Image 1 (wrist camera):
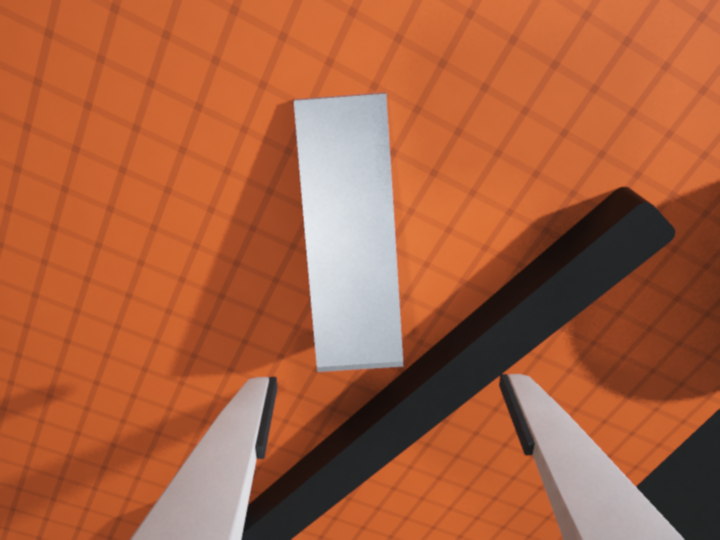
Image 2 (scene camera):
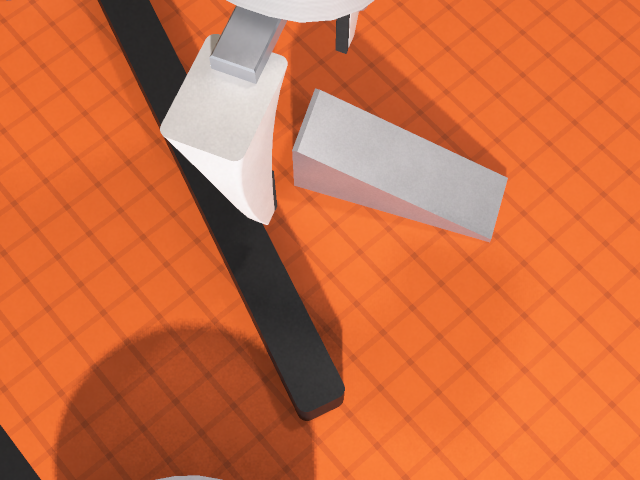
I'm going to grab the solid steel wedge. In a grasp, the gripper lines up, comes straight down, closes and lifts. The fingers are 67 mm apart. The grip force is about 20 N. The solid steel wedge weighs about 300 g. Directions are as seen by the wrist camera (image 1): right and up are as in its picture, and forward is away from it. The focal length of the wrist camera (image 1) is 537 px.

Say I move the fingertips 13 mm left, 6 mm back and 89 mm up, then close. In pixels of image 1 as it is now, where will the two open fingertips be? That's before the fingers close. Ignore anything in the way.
[229, 78] and [459, 76]

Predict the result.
The fingers miss it, and close on air.

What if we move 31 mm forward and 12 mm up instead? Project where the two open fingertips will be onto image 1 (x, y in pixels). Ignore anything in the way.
[290, 329] and [476, 328]

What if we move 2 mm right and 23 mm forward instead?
[292, 367] and [487, 365]

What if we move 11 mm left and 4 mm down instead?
[241, 393] and [463, 390]
